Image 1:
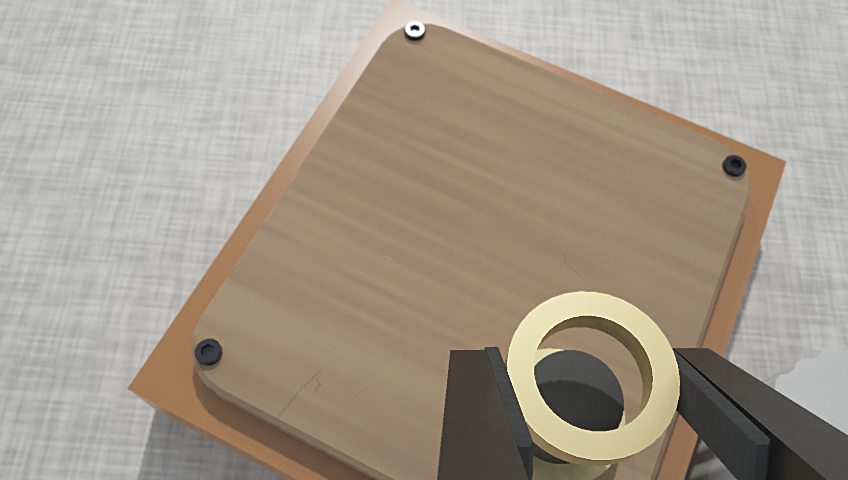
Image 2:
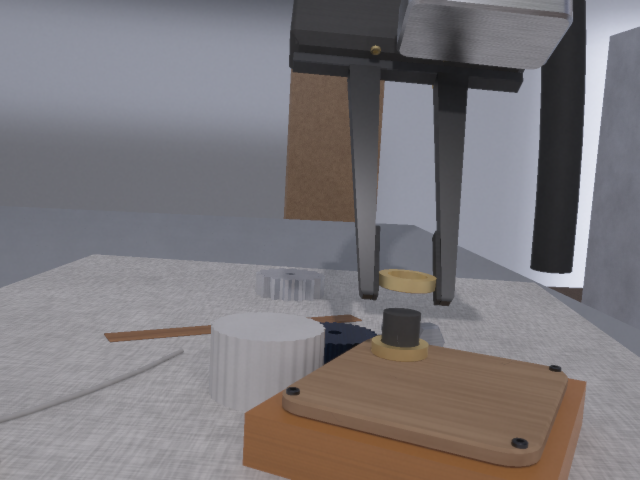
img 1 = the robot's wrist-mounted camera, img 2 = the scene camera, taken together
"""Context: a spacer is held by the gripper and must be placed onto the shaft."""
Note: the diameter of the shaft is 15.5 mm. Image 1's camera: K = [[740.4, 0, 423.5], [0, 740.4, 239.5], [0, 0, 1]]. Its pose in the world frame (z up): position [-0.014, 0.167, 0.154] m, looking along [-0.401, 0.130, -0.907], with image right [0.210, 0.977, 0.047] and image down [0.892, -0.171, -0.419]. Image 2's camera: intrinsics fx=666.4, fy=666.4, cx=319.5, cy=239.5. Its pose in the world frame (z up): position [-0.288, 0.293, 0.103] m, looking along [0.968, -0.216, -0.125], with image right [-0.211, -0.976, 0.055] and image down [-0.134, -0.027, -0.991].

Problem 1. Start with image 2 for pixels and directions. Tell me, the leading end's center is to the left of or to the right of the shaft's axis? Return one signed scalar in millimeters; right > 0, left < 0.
0.9
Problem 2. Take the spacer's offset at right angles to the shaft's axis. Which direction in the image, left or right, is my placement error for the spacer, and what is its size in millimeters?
Right, 0.9 mm
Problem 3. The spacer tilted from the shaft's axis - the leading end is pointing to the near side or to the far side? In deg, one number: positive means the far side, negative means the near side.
1
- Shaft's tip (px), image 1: (574, 398)
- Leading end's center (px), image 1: (585, 381)
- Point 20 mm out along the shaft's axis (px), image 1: (609, 363)
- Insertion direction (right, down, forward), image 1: [-0.05, 0.42, 0.91]
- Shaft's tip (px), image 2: (402, 312)
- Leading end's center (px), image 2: (406, 286)
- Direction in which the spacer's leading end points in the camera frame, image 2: [-0.09, 0.99, 0.15]
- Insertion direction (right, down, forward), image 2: [-0.06, 0.99, 0.12]
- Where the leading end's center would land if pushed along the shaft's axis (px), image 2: (404, 312)
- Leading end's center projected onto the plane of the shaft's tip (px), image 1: (568, 398)
